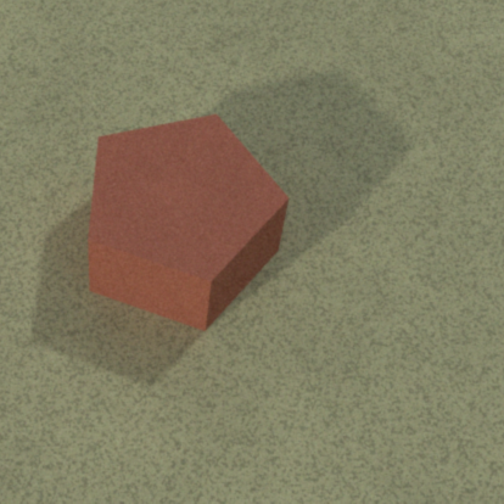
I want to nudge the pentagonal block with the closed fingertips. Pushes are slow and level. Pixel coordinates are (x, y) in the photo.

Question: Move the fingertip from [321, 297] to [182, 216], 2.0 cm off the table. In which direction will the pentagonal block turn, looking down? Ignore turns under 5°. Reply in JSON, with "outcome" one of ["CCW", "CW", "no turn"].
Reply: {"outcome": "no turn"}
